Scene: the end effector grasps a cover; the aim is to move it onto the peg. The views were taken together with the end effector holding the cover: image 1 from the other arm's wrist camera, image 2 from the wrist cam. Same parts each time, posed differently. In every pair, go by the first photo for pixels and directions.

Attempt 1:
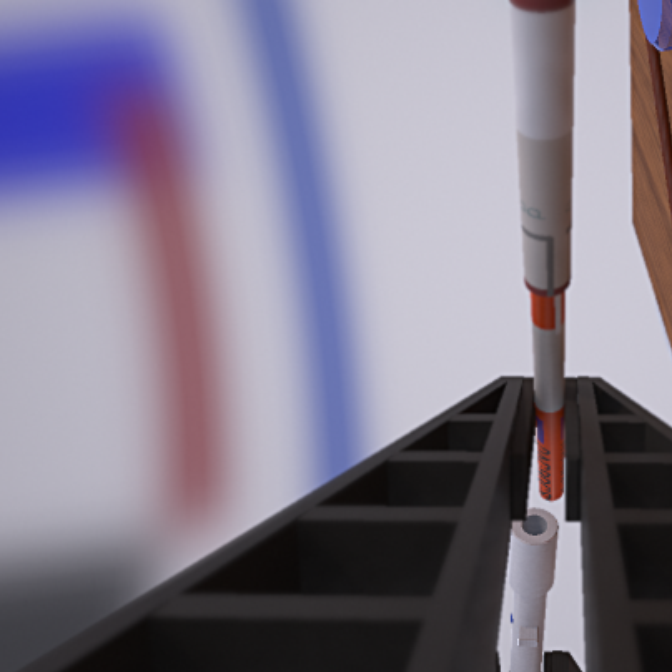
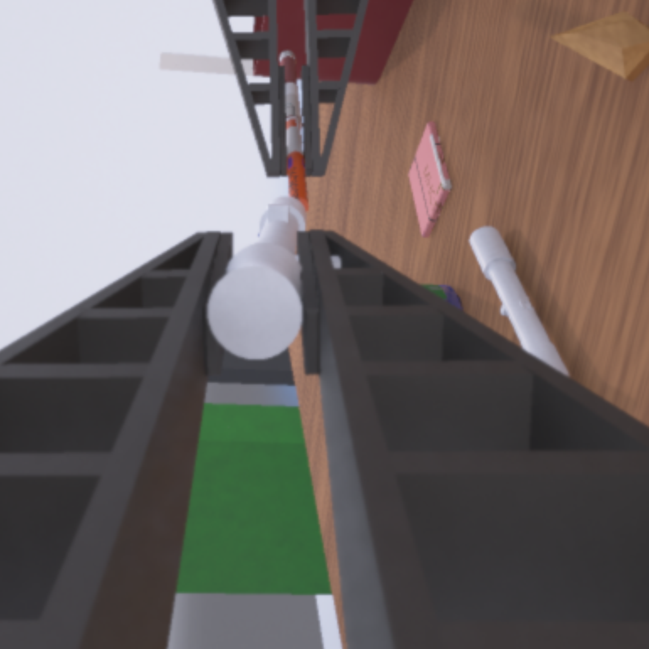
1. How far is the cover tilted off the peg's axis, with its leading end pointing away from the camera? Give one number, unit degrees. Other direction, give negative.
19
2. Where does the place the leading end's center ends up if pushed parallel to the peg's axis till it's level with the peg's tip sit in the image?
(533, 501)

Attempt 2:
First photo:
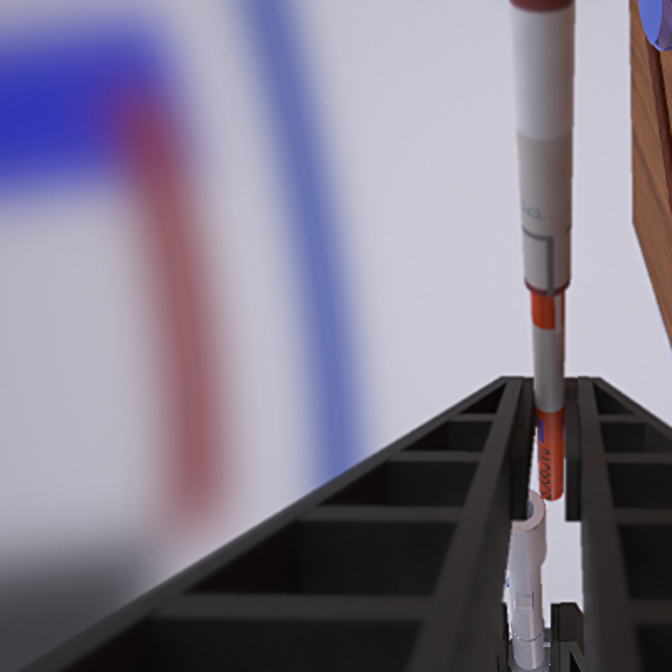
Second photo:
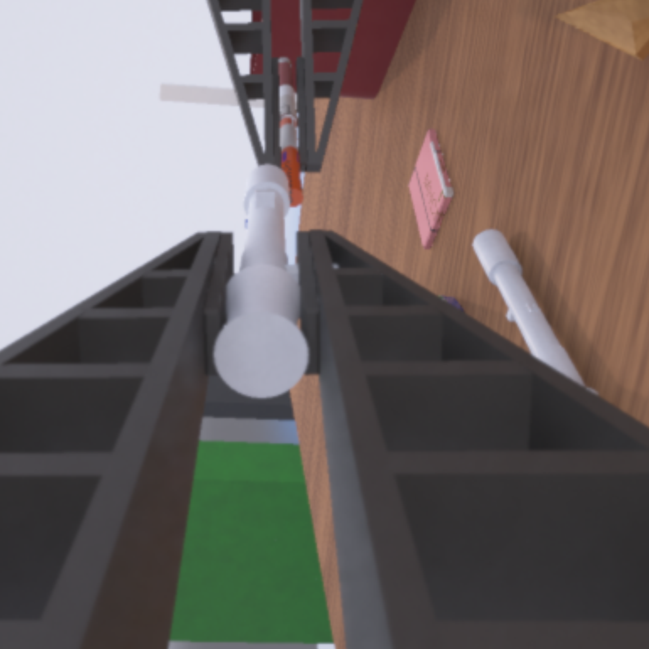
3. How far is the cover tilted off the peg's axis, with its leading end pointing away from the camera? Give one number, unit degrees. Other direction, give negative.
7
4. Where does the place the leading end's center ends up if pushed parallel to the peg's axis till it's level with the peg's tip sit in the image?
(520, 507)

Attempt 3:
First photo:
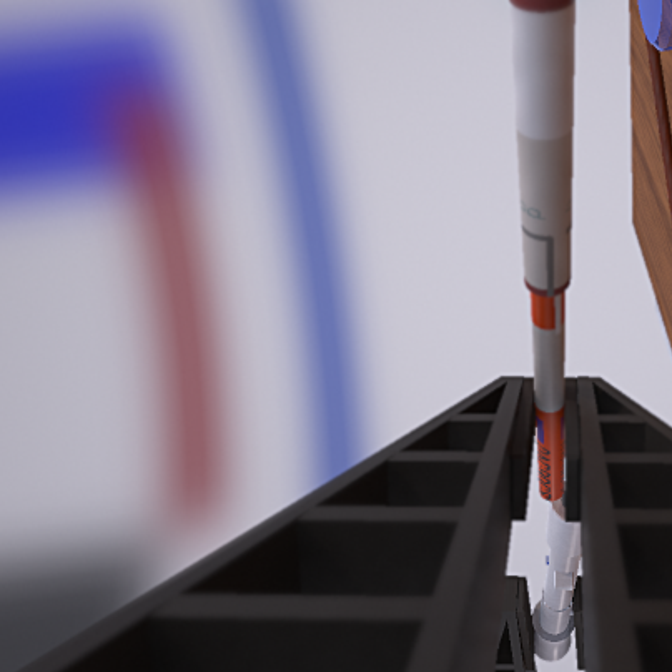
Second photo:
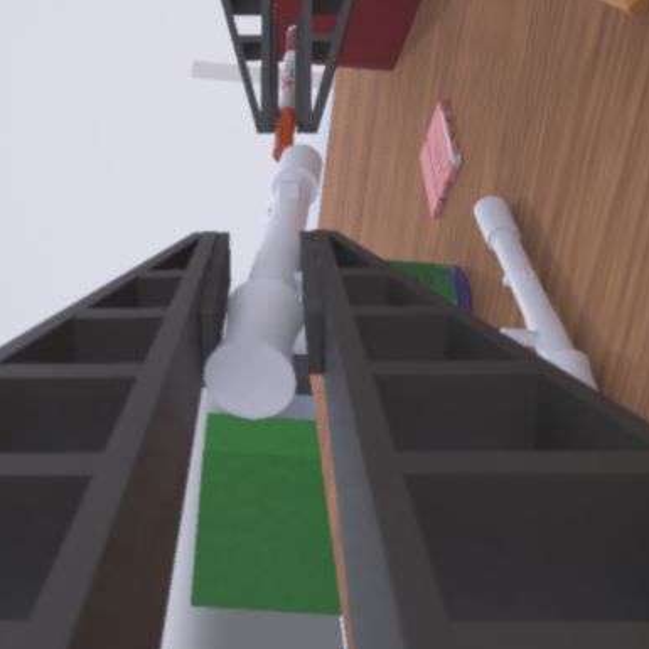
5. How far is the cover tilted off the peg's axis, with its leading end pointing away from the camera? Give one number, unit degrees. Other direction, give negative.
2
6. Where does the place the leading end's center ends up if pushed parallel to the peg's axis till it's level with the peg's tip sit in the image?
(574, 488)

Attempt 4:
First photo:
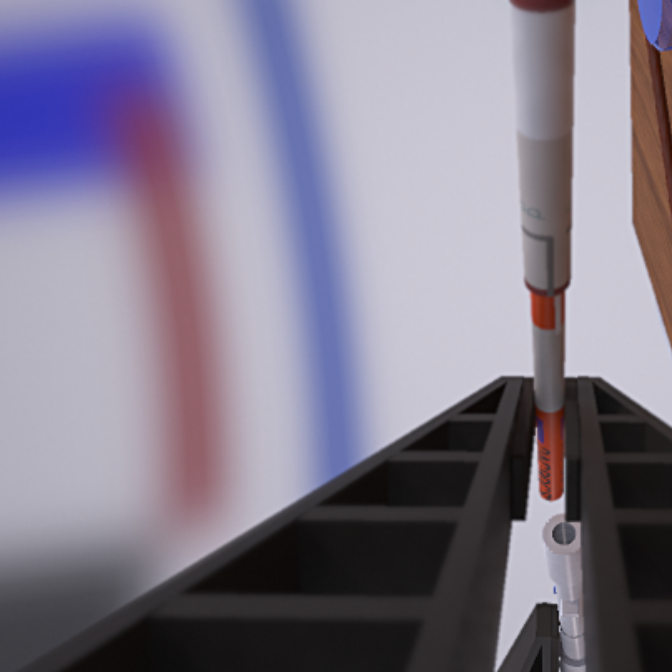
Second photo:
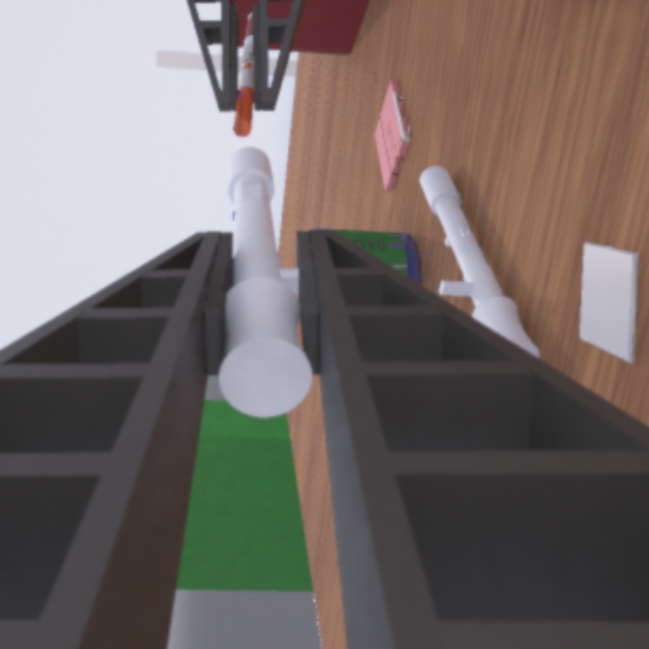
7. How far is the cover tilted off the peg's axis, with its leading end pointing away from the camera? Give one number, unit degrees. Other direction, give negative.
3
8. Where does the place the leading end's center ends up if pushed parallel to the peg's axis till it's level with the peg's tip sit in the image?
(564, 484)
